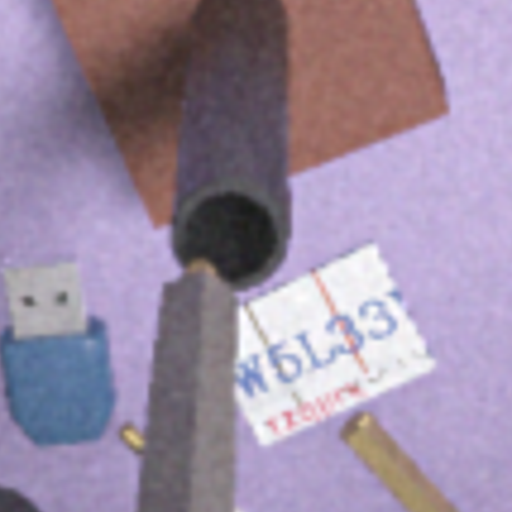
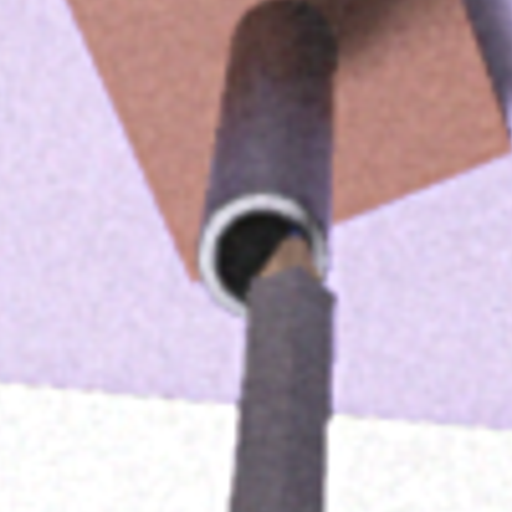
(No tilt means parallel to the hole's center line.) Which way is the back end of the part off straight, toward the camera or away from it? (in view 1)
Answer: Toward the camera, by 5°.
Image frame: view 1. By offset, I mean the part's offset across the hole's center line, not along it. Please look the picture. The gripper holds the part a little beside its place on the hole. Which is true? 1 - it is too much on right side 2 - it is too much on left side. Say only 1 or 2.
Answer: 2
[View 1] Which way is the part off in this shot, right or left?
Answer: It's off to the left.
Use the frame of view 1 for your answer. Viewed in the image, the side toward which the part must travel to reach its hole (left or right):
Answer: Right
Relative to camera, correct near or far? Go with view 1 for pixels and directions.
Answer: Near
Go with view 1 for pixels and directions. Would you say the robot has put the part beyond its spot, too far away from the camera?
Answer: Yes
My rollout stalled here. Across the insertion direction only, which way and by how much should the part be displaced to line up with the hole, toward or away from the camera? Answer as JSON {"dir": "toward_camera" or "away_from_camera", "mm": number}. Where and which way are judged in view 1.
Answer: {"dir": "toward_camera", "mm": 3}
